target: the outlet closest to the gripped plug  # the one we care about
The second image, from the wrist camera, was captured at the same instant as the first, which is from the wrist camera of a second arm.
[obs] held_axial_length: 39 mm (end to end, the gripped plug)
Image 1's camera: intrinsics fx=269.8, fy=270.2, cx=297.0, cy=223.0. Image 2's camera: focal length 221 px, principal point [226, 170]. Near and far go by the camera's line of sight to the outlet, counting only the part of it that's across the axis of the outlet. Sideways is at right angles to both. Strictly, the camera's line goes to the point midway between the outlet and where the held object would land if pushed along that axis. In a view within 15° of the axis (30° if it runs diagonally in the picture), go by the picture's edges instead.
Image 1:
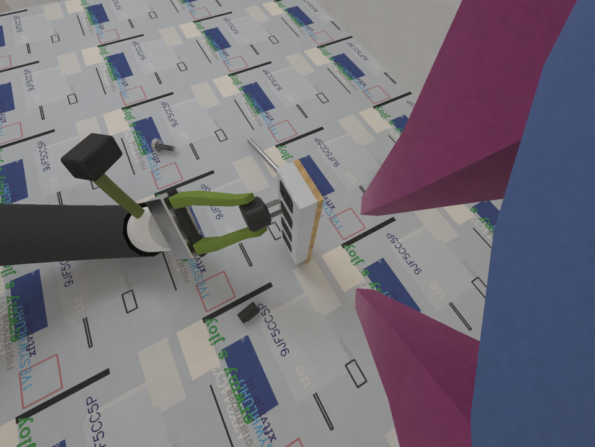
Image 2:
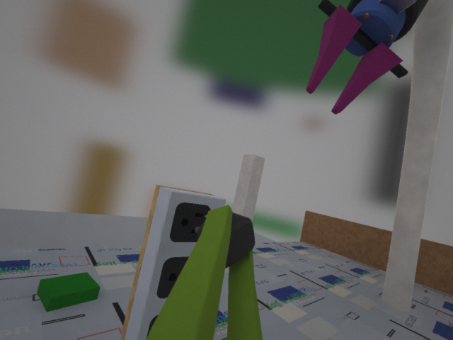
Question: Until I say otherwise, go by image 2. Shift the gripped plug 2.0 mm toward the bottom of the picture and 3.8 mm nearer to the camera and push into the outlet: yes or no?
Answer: No. Turn the gripped plug 28.0° clockwise, as seen from its rear end. Then make that move, and push it straight in.
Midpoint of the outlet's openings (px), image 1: [286, 197]
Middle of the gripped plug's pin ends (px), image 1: [279, 203]
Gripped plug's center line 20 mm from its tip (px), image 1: [261, 211]
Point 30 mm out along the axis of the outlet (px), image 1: [259, 208]
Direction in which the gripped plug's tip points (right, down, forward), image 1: [0.89, -0.40, 0.23]
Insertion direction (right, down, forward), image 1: [0.89, -0.40, 0.23]
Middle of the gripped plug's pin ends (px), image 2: [203, 225]
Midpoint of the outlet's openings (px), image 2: [191, 222]
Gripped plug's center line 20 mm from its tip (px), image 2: [220, 234]
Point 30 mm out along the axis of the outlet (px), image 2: [215, 235]
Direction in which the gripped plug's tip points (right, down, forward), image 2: [-0.63, -0.08, 0.77]
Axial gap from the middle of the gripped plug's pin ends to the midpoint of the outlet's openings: 10.0 mm
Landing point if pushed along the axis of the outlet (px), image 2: [196, 222]
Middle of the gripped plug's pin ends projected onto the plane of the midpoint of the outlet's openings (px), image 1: [287, 199]

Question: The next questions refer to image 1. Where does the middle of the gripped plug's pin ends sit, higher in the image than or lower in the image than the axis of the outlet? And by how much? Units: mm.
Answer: 3.4 mm lower

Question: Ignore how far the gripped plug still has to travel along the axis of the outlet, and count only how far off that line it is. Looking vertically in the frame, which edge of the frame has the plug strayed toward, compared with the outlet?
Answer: The bottom edge
